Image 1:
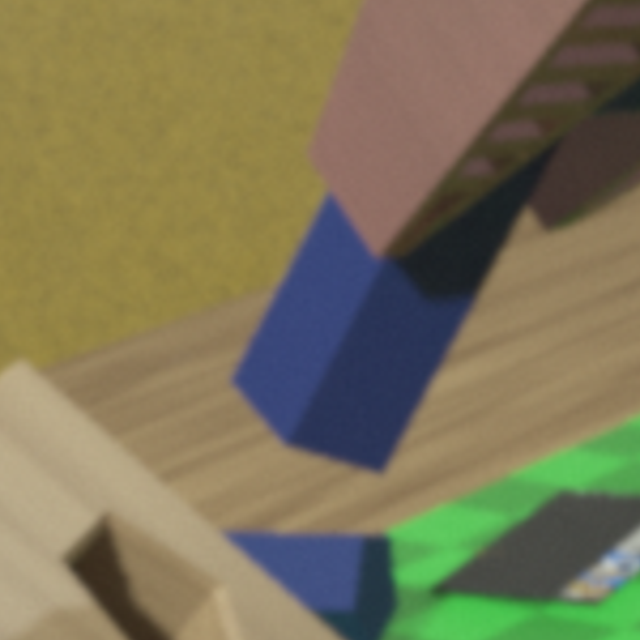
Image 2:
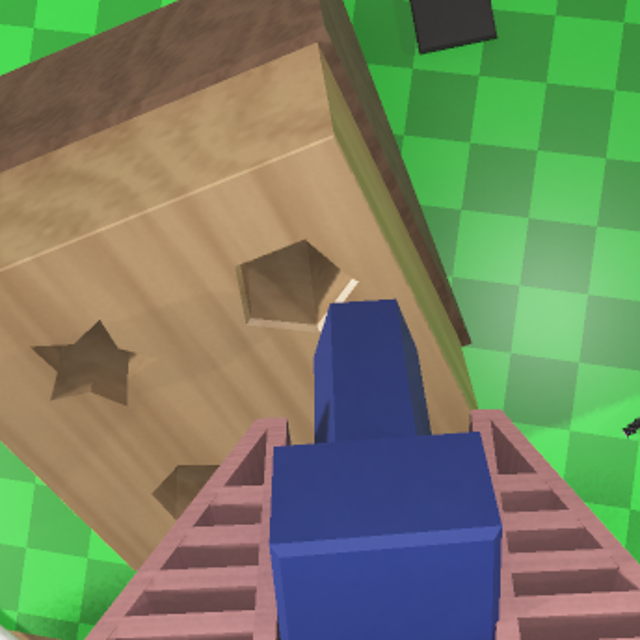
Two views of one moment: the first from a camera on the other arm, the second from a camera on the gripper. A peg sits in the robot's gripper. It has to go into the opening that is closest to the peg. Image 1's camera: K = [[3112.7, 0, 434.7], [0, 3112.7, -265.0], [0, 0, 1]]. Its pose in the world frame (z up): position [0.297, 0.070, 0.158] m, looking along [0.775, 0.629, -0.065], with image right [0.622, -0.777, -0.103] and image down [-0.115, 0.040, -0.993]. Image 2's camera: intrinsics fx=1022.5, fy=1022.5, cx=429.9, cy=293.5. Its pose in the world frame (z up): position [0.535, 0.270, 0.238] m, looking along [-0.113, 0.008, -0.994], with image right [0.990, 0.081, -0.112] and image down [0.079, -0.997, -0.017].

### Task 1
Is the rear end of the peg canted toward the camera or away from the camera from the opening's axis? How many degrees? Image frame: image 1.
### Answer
0 deg
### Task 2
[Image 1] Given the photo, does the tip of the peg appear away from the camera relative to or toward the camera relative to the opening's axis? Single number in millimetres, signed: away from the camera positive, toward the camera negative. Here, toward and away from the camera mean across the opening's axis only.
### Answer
11.0
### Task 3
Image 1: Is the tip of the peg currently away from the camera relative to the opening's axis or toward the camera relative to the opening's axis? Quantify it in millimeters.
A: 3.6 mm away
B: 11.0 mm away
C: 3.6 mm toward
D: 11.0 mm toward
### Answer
B
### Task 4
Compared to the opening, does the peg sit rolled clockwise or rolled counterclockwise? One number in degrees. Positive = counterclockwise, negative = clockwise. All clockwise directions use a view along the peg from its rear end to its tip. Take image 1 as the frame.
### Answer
-20
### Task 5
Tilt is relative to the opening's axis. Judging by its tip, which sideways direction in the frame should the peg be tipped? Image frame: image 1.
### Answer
Left
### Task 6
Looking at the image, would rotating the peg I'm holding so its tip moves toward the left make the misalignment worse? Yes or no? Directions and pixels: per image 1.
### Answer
No
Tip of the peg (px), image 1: (314, 420)
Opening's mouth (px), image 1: (160, 600)
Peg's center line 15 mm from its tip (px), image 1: (386, 283)
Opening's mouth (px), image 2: (293, 289)
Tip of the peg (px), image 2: (365, 339)
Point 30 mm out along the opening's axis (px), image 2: (306, 415)
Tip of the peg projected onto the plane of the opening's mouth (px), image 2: (352, 268)
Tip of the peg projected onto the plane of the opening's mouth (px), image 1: (199, 560)
